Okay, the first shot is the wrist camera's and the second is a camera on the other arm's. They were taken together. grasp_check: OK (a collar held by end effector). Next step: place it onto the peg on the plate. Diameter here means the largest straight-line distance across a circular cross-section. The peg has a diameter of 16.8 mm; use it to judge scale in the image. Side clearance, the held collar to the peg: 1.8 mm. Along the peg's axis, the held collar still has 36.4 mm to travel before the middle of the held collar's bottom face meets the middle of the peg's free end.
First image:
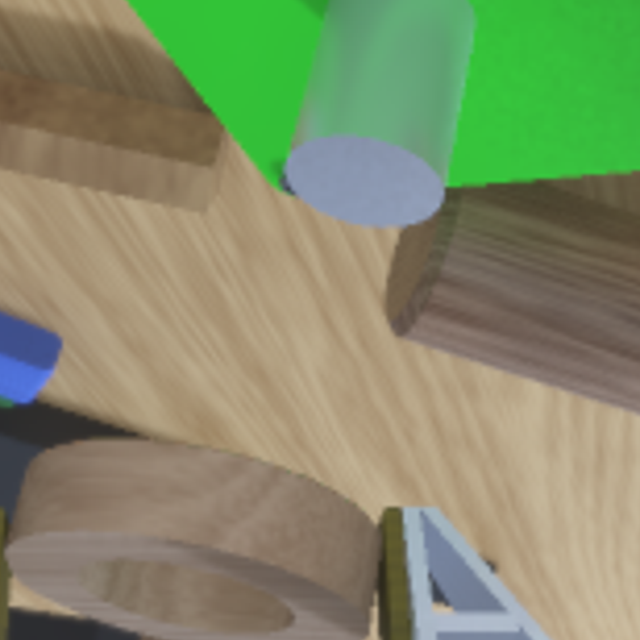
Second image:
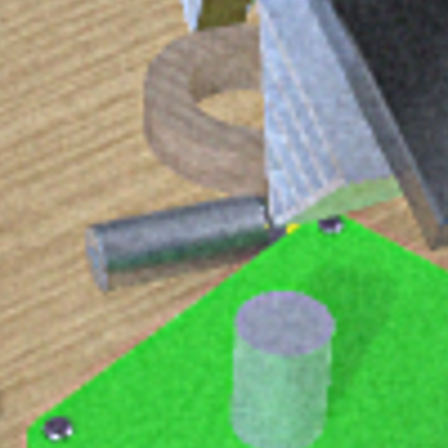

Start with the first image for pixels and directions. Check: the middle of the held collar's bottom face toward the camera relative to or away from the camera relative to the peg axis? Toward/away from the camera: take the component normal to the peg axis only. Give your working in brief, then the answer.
The first image: leading end at (203, 511), peg at (363, 183)
The second image: leading end at (248, 128), peg at (284, 322)
Let g be the gap along the axis, d the offset away from the first image's camera, and s the offset to the right in the first image
s ≈ -7.8 mm
In the first image it looks 33.5 mm out along the axis: 0.84 g + 0.54 d + 0.02 s = 33.5
In the second image it looks -8.0 mm across the axis (right is positive): -0.93 d + 0.37 s = -8.0
Solving: g = 36.5 mm, d = 5.5 mm
=> Away

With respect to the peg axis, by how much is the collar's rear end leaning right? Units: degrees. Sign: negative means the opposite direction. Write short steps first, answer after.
Leading end at (203, 511)
10 mm back along its center line: (181, 616)
If it were straight, that would be at (176, 615)
The difference has a component of 5.0 px right
At about 11.0 px/mm, that's 5.0 / 11.0 = 0.5 mm
Its rear end leans asin(0.5 / 10) = 3° that way, so its leading end points left
=> 3

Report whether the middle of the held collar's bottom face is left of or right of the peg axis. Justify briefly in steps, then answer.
Leading end at (203, 511), peg at (363, 183)
Gap along the axis ≈ 36.4 mm
Pushed straight on, it lands at (285, 193)
Its miss has a component of 73.6 px left
Scale that way ≈ 9.45 px/mm
Offset = 73.6 / 9.45 = 7.8 mm
=> Left

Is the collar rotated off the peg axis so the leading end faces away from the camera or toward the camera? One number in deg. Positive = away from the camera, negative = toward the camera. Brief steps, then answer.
If it were straight, the collar would be seen about 72° from end-on
It's seen about 72° from end-on
Its rear end leans 72 - 72 = 0°
=> 0

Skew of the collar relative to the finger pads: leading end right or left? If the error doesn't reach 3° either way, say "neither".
Right

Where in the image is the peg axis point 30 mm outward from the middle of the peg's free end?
(304, 448)

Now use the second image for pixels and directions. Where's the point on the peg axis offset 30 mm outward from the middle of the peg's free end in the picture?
(294, 183)

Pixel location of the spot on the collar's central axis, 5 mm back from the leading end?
(250, 104)

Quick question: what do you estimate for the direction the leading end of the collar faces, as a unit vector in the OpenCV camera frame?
[-0.08, 0.75, 0.65]

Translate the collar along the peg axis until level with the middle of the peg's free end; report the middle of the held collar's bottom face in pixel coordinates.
(239, 299)
